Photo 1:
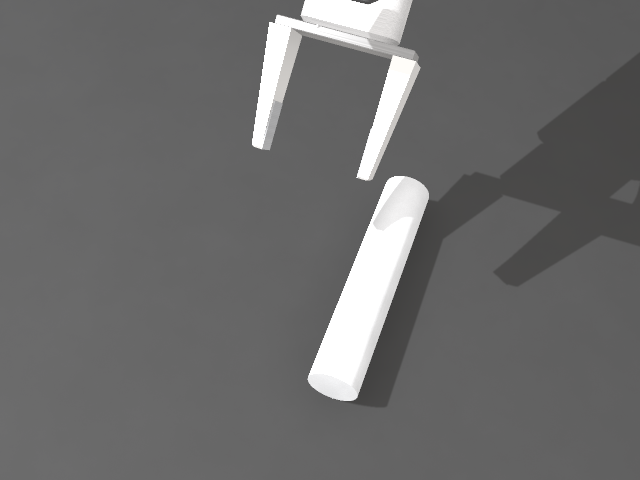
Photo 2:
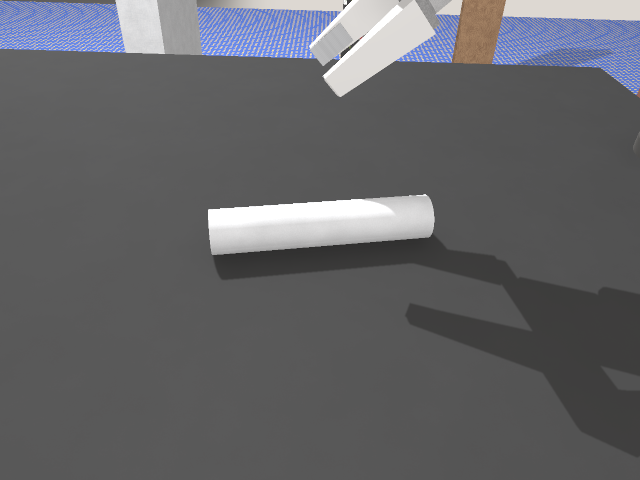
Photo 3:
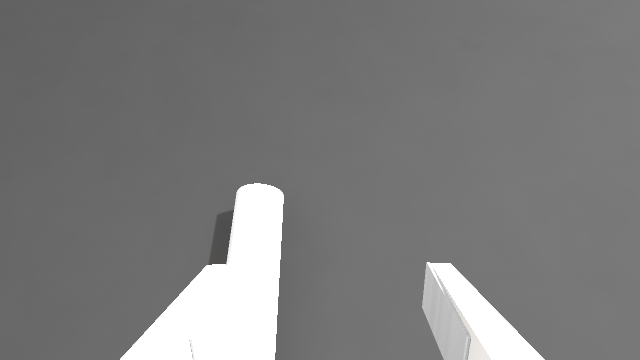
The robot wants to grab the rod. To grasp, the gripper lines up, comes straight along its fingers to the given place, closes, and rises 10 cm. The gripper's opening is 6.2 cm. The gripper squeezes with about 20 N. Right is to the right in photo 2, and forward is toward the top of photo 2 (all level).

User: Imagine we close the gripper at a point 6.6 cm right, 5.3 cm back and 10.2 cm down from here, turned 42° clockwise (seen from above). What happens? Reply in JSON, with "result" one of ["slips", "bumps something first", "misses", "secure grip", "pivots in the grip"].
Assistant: {"result": "bumps something first"}
